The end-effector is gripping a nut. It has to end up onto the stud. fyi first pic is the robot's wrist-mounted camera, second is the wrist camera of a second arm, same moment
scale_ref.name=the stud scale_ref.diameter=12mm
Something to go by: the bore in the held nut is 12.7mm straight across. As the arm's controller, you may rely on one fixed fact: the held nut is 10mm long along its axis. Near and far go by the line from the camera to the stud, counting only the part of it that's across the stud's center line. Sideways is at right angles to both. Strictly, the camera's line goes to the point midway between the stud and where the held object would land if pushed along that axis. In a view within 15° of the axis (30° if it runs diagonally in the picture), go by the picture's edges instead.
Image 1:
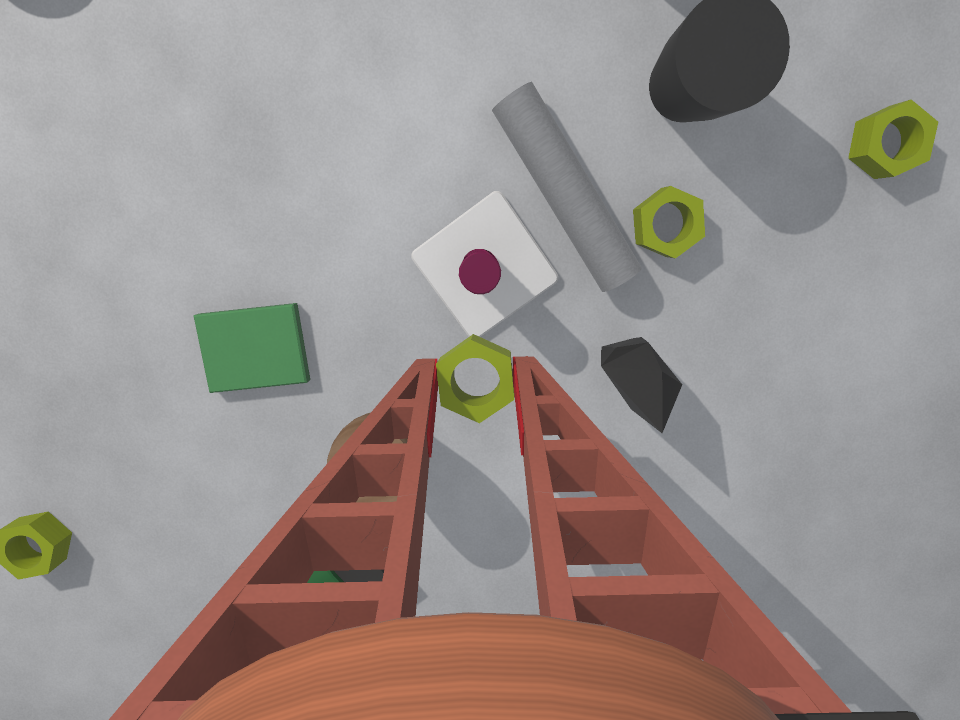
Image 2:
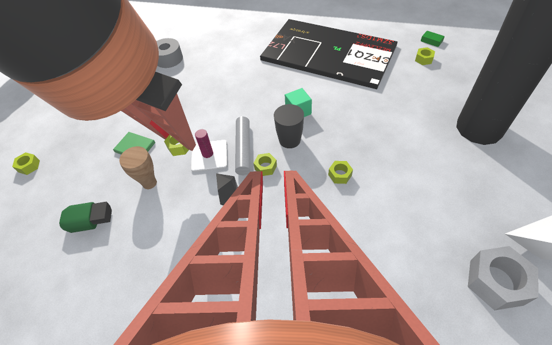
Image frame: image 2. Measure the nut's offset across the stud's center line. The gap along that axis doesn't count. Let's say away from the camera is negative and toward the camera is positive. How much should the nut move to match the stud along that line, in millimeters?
-15.4 mm

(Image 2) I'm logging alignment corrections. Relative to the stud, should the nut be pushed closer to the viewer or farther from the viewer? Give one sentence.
It should be pushed farther from the viewer.

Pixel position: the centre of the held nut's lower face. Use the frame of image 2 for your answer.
[180, 147]

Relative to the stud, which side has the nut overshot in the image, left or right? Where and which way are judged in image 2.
Left

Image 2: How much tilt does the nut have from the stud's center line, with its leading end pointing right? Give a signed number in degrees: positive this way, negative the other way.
+1

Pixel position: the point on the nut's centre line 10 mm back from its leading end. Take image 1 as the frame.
[475, 381]

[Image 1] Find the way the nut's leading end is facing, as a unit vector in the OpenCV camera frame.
[0.05, -0.19, 0.98]

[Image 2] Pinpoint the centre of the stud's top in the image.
[200, 133]

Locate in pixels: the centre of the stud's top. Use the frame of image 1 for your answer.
[480, 273]

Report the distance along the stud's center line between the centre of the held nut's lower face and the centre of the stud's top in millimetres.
7.6 mm

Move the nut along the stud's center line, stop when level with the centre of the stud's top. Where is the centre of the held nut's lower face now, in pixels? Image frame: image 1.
[477, 367]

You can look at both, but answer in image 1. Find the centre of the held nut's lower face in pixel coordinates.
[477, 373]

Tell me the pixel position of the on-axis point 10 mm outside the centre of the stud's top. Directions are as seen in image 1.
[480, 276]

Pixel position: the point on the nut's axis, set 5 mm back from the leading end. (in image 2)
[178, 143]

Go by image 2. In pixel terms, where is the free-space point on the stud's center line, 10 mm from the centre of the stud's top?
[198, 126]

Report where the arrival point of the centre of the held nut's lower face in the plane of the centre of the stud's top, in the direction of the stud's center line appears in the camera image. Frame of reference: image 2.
[182, 152]

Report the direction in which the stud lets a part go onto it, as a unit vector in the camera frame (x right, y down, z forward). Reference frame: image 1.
[0.00, -0.21, 0.98]

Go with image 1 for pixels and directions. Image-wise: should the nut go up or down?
Up
